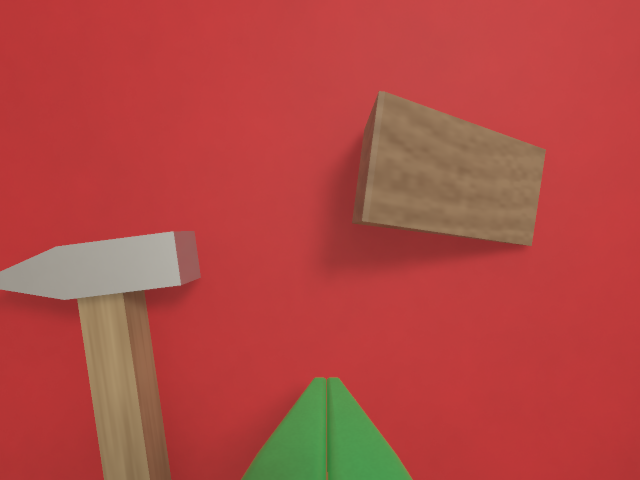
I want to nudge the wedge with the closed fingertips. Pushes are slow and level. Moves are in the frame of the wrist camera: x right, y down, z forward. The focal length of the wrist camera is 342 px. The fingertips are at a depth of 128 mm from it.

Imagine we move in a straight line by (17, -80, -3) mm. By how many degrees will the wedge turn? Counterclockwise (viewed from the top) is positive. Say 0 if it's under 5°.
-24

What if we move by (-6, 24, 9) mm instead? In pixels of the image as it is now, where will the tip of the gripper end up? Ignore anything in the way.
(311, 436)

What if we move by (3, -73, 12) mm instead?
(332, 197)

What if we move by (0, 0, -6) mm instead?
(326, 394)

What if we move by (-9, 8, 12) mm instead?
(303, 395)
